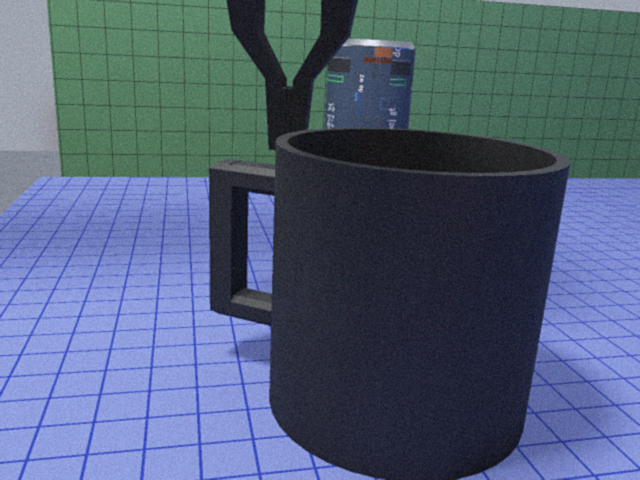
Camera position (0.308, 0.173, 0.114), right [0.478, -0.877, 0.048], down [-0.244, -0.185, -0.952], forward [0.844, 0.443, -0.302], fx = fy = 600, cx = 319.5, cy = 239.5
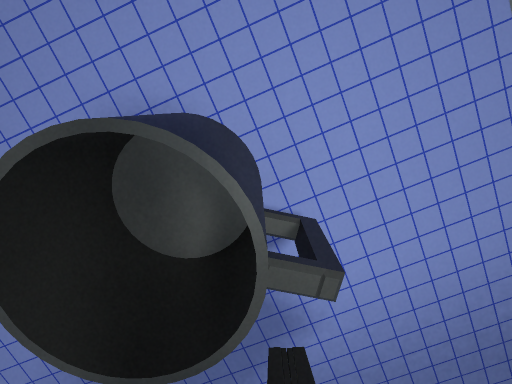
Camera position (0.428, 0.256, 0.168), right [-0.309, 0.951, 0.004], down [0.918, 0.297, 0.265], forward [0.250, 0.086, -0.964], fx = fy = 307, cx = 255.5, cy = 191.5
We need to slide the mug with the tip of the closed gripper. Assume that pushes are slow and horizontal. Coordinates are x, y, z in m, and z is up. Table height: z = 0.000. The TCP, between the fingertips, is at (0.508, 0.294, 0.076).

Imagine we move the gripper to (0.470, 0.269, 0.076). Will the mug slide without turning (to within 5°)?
No.

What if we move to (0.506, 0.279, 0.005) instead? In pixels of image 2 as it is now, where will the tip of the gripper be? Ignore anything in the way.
(250, 252)

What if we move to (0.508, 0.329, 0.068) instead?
(367, 364)
